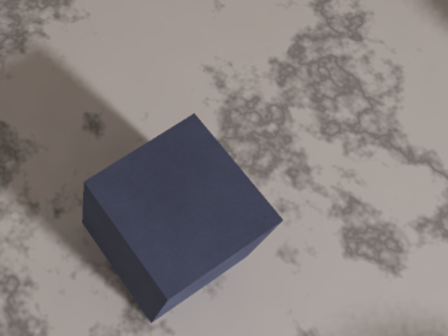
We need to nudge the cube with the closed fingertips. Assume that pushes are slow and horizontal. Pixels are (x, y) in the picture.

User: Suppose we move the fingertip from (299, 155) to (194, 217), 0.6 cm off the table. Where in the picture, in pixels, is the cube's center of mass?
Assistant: (172, 221)

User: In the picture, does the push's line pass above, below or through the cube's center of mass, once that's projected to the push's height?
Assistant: Through it

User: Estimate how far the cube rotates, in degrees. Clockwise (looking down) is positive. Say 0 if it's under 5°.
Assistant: 0
